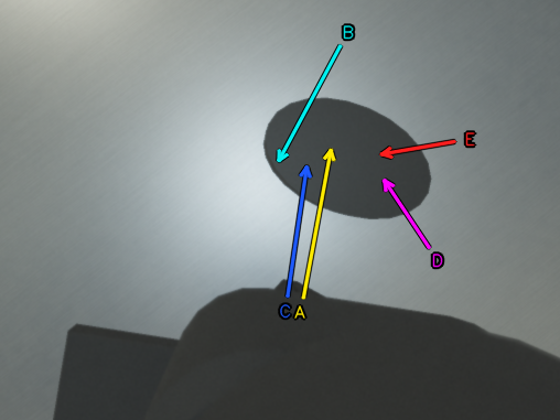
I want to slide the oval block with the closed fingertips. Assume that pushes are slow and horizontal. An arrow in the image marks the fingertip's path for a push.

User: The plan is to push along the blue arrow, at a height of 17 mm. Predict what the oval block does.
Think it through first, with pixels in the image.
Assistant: The push goes from [287, 296] to [306, 167].
In the image, it goes mostly up.
The center of mass is at [341, 160].
The push's line passes left of the center of mass.
Pushing up, left of the center of mass, turns it clockwise.
Answer: It slides, and turns clockwise by about 25° (seen from above).
